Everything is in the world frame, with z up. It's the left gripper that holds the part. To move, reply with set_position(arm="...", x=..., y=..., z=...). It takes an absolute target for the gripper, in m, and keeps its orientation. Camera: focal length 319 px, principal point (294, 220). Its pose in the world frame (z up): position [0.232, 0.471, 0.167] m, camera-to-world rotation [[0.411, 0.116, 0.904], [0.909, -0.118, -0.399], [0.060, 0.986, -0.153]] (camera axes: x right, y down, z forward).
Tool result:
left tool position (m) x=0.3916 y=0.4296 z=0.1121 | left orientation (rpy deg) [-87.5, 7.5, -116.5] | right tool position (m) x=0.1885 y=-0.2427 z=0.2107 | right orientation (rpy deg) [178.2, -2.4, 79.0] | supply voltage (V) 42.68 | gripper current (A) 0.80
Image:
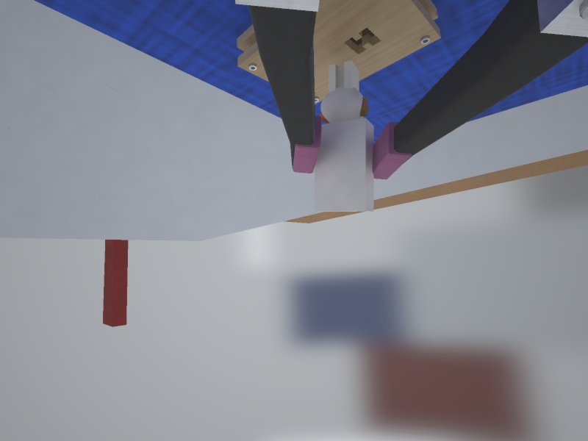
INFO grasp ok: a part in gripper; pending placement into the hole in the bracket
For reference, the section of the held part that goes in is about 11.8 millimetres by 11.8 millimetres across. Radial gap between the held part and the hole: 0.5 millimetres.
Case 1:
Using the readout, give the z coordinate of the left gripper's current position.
0.1121 m
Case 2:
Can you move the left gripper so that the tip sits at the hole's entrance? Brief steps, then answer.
Now at x=0.3916 y=0.4296 z=0.1121
Move by x=-0.0037 y=0.0109 z=-0.0075
x: 0.3916 - 0.0037 = 0.3879
y: 0.4296 + 0.0109 = 0.4405
z: 0.1121 - 0.0075 = 0.1046
So: set_position(arm="left", x=0.3879, y=0.4405, z=0.1046)
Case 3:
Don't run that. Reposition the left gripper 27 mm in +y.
set_position(arm="left", x=0.3916, y=0.4566, z=0.1121)
